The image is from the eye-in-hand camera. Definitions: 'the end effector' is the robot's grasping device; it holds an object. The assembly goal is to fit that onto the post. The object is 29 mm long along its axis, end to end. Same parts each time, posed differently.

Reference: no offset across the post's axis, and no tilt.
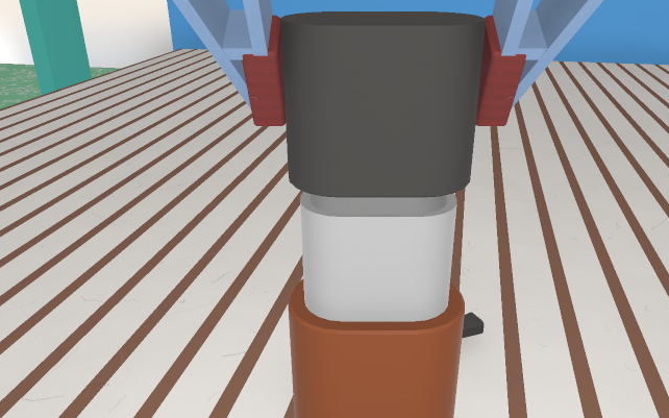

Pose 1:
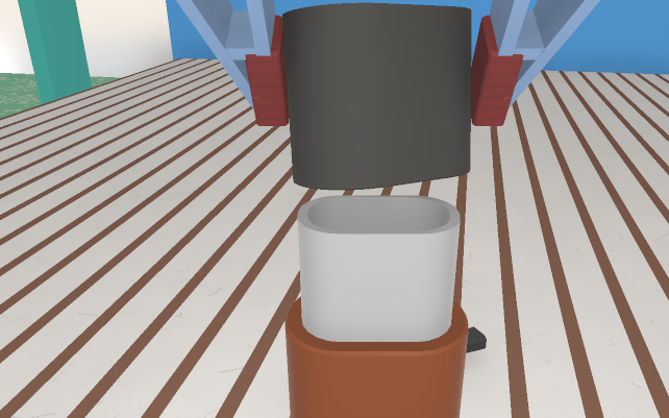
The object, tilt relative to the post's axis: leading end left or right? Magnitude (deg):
3 degrees right

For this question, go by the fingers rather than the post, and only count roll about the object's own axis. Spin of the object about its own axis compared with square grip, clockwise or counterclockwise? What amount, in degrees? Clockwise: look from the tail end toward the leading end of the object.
31 degrees counterclockwise

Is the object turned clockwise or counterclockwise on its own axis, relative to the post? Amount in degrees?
31 degrees counterclockwise

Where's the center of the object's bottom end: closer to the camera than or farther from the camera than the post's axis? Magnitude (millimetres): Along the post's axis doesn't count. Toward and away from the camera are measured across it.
2.4 mm farther

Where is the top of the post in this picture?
(378, 213)

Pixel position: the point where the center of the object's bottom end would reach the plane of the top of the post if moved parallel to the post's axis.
(382, 208)

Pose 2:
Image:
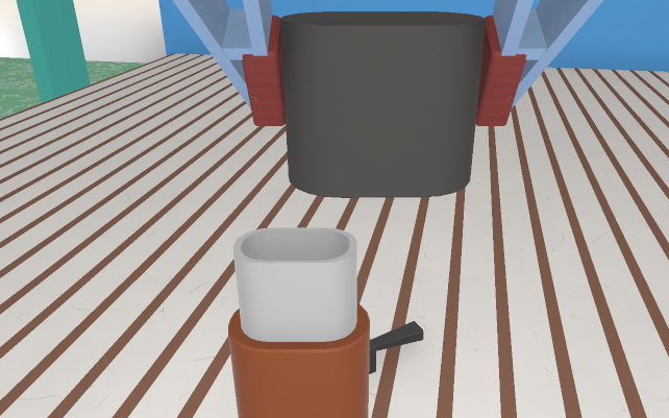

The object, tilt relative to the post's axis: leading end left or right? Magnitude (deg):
0 degrees

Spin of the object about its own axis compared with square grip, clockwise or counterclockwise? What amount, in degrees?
1 degree counterclockwise

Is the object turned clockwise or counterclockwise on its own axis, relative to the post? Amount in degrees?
1 degree counterclockwise

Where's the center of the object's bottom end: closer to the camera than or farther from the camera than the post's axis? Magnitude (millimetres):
22.6 mm closer

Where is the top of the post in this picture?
(295, 244)

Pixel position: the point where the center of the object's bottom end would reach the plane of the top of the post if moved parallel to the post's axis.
(376, 293)

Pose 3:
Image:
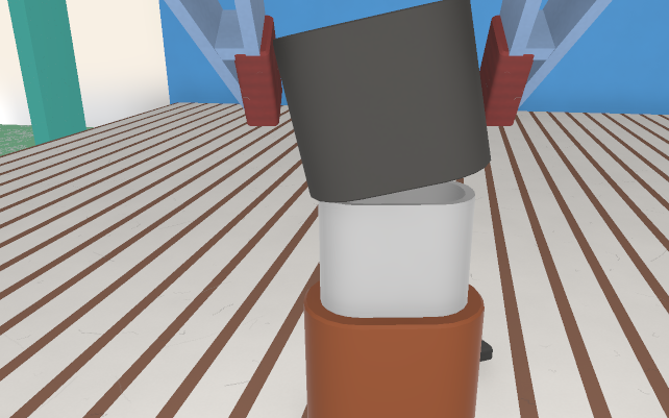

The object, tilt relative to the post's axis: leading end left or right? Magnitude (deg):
12 degrees right

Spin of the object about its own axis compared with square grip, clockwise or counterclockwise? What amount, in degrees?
0 degrees

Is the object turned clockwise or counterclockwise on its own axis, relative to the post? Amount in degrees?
1 degree clockwise

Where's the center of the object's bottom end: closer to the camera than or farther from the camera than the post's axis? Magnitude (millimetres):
2.0 mm closer

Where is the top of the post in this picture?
(396, 190)

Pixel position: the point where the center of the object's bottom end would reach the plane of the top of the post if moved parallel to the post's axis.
(398, 193)

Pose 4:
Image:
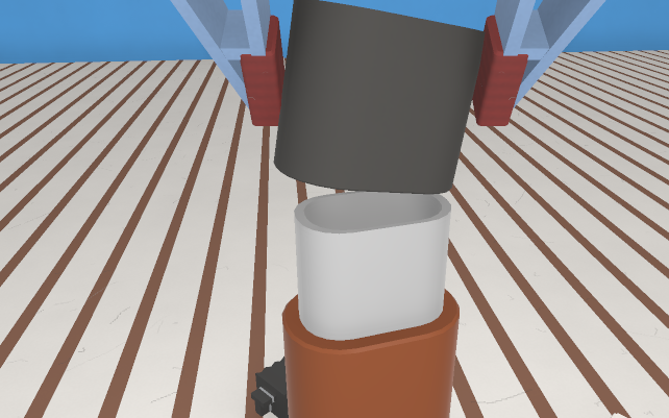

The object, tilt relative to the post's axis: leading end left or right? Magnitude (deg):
9 degrees left

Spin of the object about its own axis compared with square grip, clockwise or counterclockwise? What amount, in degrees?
23 degrees counterclockwise

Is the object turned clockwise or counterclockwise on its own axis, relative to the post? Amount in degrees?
4 degrees counterclockwise

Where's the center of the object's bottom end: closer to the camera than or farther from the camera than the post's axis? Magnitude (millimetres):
1.1 mm farther

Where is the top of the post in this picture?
(373, 207)

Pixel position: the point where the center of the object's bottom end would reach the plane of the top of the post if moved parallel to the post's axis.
(364, 205)

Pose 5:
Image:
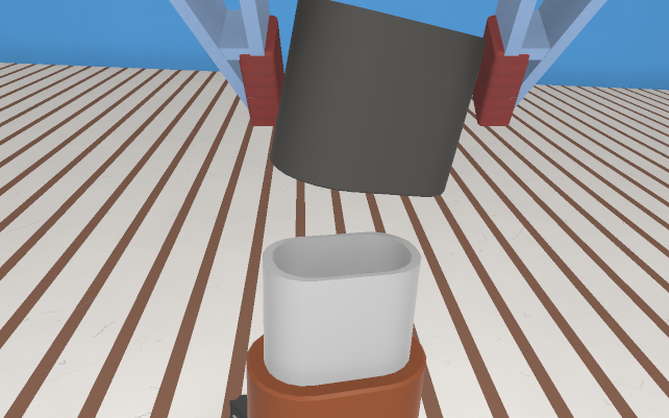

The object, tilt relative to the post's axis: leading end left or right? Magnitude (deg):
9 degrees left

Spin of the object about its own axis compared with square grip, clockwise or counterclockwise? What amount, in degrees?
27 degrees counterclockwise

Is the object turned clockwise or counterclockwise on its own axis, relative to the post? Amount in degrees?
10 degrees counterclockwise

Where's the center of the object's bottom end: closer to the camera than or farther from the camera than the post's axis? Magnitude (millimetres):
5.4 mm farther

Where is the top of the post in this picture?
(342, 254)

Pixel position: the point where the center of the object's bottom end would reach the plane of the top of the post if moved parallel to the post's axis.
(355, 242)

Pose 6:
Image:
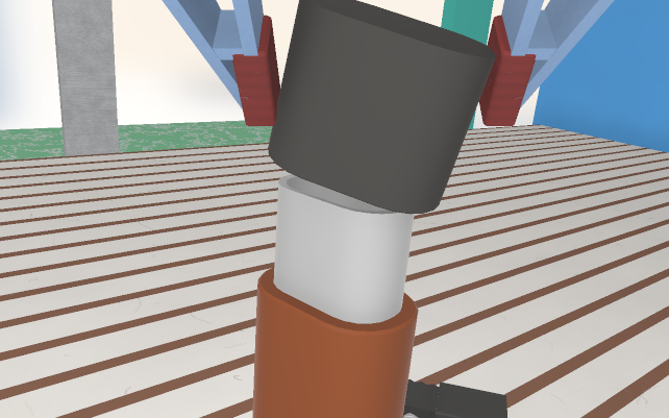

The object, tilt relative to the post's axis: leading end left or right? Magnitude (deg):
10 degrees left

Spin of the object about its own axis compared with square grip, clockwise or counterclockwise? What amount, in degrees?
16 degrees clockwise

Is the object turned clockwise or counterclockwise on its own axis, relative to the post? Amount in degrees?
25 degrees counterclockwise

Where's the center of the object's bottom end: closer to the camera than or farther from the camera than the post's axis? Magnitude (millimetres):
5.5 mm closer

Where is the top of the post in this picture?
(345, 190)

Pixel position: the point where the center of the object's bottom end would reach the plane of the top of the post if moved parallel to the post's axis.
(352, 199)

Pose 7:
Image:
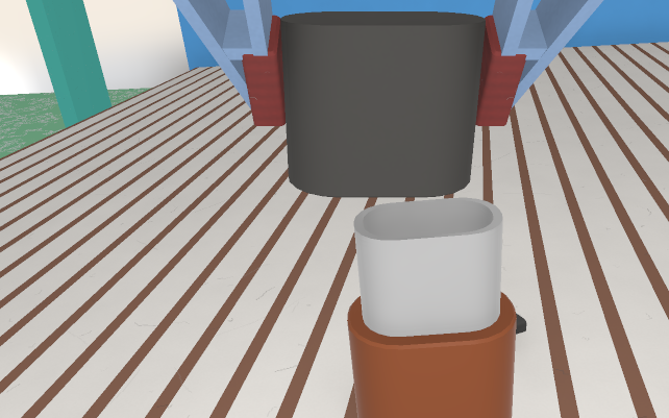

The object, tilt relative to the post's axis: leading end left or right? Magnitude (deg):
5 degrees left

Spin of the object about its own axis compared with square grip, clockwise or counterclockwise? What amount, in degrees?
0 degrees

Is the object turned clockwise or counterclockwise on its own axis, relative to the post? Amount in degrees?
0 degrees

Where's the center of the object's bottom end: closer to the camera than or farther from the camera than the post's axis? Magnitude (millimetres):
4.8 mm closer

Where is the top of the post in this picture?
(427, 217)

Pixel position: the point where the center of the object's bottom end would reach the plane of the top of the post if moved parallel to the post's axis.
(382, 230)
